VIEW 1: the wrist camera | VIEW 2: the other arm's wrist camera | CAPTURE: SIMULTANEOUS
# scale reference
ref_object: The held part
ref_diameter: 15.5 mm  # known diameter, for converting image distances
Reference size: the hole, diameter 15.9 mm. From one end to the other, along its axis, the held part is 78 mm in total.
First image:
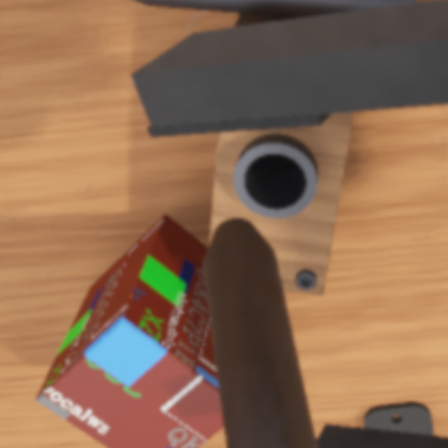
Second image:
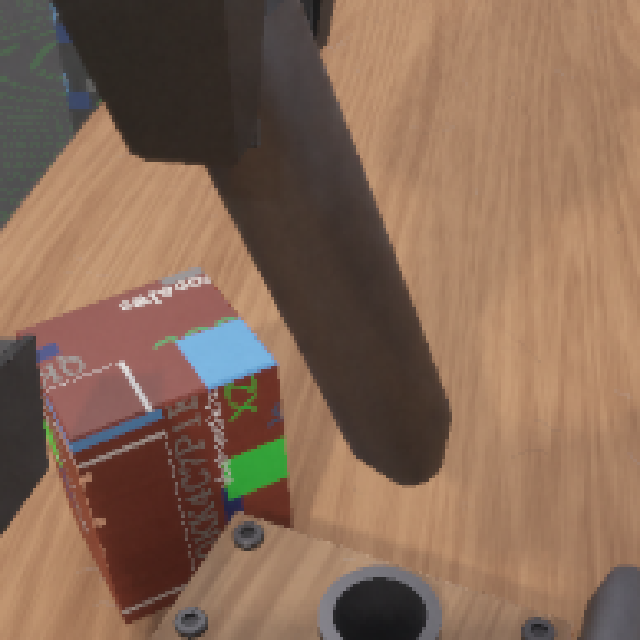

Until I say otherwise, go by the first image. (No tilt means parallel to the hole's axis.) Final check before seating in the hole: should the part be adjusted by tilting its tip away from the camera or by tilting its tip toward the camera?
It should be adjusted by tilting its tip 10° away from the camera.
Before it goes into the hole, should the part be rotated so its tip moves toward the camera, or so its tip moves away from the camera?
It should be rotated so its tip moves away from the camera.
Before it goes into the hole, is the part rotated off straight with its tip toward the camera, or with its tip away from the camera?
It's rotated with its tip toward the camera.
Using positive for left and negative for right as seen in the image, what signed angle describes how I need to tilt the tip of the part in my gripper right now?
-15°
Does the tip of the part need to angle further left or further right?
Further right
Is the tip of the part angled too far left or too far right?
Too far left
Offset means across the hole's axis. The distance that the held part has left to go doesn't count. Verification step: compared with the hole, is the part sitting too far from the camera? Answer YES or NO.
NO
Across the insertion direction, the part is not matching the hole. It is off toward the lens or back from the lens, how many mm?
Toward the lens, 2.1 mm.
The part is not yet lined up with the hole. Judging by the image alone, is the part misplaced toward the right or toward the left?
Toward the left
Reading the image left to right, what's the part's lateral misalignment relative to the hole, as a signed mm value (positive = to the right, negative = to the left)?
-6.5 mm
